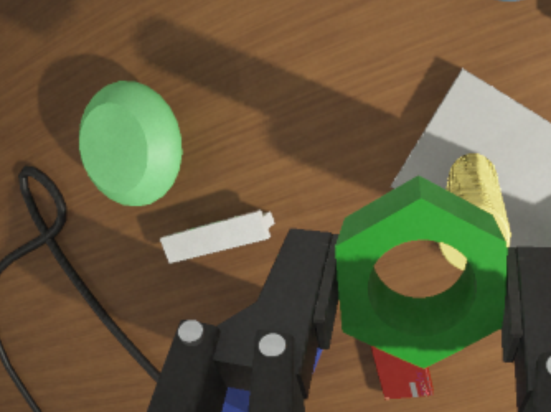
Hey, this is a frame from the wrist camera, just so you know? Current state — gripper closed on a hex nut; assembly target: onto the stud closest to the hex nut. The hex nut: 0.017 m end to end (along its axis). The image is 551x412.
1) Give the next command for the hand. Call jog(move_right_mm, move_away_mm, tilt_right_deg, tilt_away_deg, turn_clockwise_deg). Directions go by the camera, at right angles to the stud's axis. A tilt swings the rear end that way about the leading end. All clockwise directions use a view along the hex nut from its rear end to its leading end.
jog(12.5, 3.7, -7, -1, 0)
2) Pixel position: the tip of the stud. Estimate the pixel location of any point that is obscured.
(473, 239)
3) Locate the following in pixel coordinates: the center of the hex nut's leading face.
(419, 255)
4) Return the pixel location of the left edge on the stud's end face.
(440, 235)
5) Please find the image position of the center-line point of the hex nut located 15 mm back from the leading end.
(422, 285)
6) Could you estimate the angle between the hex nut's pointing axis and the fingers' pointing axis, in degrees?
27 deg
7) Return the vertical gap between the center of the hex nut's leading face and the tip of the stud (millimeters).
26.0 mm
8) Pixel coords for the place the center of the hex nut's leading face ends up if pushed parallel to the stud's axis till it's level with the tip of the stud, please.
(428, 221)
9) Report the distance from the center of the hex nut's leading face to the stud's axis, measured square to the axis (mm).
13.1 mm
